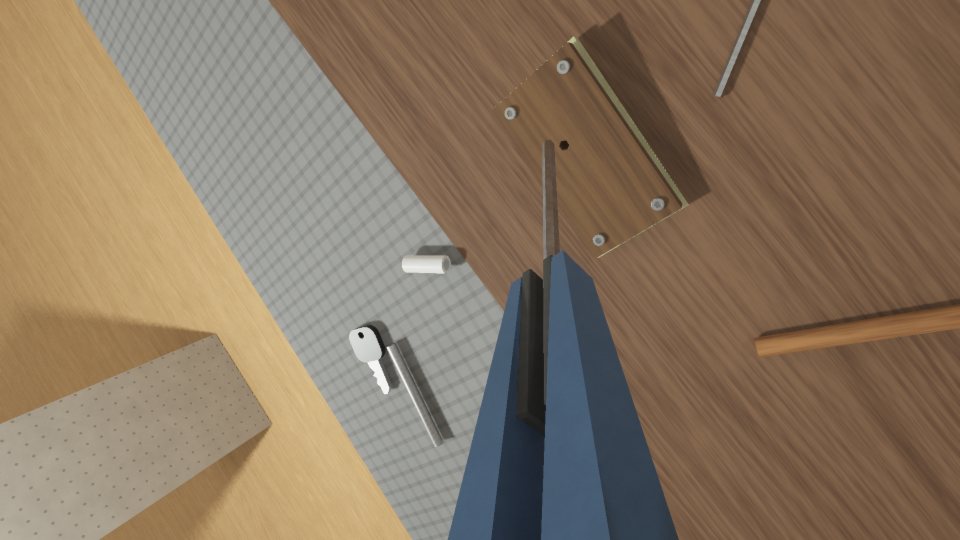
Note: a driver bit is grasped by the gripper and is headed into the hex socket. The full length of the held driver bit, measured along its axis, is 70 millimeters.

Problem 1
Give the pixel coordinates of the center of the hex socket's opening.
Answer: (564, 145)

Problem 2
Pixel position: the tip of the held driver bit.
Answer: (548, 144)

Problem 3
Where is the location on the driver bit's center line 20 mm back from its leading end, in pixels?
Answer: (549, 181)

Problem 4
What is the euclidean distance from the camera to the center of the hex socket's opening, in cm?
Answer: 17.9 cm

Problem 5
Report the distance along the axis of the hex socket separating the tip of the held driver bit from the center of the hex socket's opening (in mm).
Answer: 44.7

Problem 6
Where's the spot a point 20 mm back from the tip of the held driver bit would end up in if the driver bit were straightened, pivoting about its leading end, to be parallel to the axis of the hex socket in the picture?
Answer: (524, 154)

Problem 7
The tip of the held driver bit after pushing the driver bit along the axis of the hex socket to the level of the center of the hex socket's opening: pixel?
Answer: (583, 129)

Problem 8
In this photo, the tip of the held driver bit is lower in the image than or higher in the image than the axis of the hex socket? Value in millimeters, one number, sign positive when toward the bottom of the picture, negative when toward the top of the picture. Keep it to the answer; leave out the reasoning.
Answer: -5.6

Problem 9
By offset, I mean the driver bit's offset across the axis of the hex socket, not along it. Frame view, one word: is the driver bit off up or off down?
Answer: up

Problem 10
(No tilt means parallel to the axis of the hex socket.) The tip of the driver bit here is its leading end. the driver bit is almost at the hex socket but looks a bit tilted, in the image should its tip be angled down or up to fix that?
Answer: its tip should be angled down.

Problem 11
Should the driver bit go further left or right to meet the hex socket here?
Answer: left
